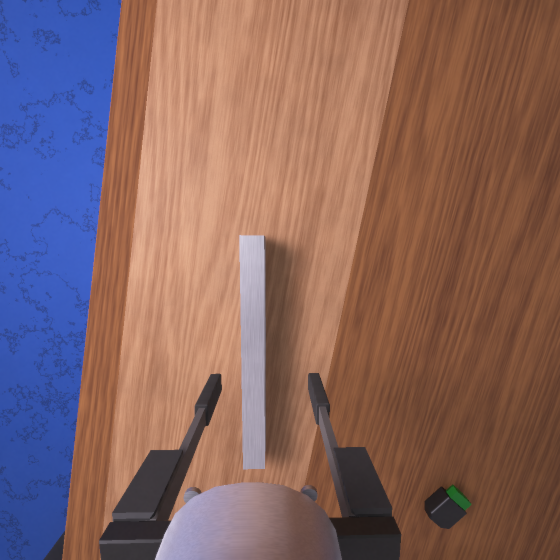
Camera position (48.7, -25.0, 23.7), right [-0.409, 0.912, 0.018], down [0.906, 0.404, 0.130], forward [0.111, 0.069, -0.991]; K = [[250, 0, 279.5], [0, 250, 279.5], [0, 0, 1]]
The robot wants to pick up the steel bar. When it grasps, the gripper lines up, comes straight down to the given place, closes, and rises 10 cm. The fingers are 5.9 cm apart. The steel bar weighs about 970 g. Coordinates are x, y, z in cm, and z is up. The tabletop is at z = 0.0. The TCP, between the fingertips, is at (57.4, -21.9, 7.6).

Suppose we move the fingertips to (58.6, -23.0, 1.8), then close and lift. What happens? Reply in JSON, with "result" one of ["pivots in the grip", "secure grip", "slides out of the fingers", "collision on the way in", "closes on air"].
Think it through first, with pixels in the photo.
Open fingertips: (219, 355) and (284, 355)
Their height above the table: 1.8 cm
Way in: clear.
The fingers overlap it by 1.1 cm from their tips.
Width at the pads: 1.9 cm
Once gripped, the pads press on it head-on.
Weight: about 970 g
Center of mass: (254, 352), 0.1 cm horizontally from the middle of where it's gripped
The pads can hold that.
Answer: {"result": "secure grip"}
